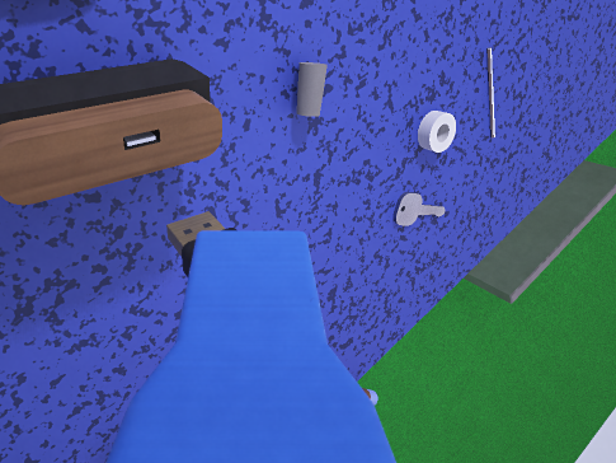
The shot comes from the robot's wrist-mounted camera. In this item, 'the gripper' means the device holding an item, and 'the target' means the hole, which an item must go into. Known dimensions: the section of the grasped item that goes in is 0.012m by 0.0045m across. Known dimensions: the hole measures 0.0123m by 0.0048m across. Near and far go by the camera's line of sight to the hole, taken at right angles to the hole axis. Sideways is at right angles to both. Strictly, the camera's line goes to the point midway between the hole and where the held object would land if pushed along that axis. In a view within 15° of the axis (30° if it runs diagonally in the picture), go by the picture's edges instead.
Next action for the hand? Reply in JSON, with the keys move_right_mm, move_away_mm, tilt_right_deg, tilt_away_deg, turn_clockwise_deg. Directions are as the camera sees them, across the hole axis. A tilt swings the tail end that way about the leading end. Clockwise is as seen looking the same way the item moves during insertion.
{"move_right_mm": 5.8, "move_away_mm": -2.5, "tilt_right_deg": -1, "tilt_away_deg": 2, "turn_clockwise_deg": 0}
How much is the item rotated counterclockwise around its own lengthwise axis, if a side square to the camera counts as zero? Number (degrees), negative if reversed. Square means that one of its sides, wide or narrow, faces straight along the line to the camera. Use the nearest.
-29
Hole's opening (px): [142, 139]
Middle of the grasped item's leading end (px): [188, 224]
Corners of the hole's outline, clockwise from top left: [122, 137], [159, 128], [160, 142], [124, 150]
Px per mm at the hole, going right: 3.1
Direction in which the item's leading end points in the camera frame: [-0.52, -0.39, 0.76]
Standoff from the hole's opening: 42.8 mm
